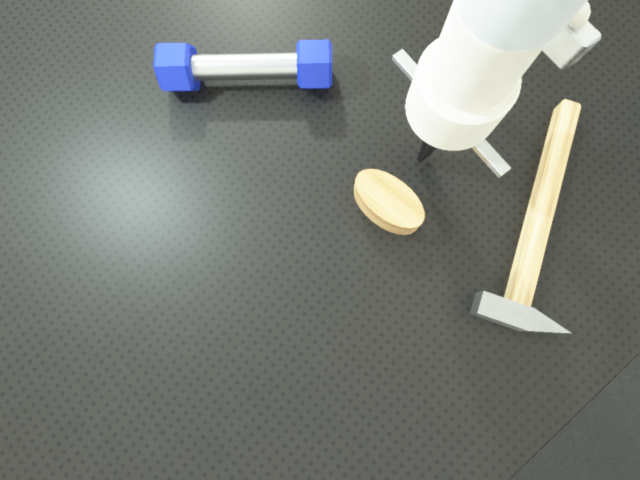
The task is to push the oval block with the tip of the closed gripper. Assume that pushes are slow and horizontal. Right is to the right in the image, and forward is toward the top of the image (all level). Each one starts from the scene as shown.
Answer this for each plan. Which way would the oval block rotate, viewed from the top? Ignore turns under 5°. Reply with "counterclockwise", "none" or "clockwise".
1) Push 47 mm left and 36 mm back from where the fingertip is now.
counterclockwise
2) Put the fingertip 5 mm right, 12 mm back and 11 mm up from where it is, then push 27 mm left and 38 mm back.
clockwise
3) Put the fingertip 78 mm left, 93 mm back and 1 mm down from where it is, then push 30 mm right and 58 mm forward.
clockwise
